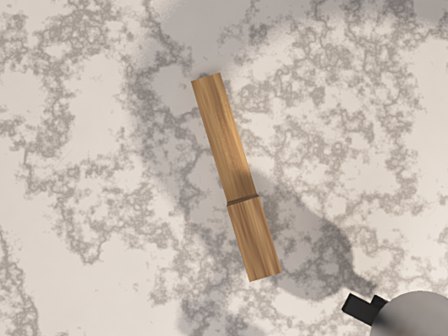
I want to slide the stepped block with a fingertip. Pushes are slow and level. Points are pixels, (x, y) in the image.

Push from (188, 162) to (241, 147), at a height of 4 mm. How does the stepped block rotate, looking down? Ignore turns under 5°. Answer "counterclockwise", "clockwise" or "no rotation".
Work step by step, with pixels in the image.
In the image, it goes mostly right.
The center of mass is at (243, 203).
The push's line passes above the center of mass.
Pushing right, above the center of mass, turns it clockwise.
Answer: clockwise
